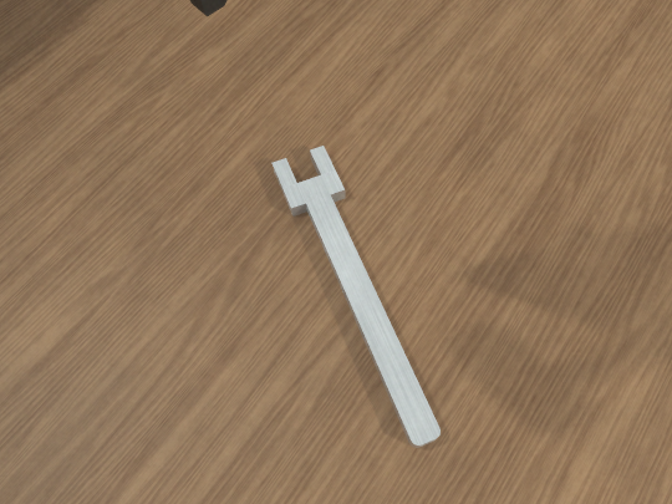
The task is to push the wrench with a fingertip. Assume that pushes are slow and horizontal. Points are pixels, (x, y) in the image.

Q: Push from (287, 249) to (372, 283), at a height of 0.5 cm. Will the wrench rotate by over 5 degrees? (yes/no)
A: no
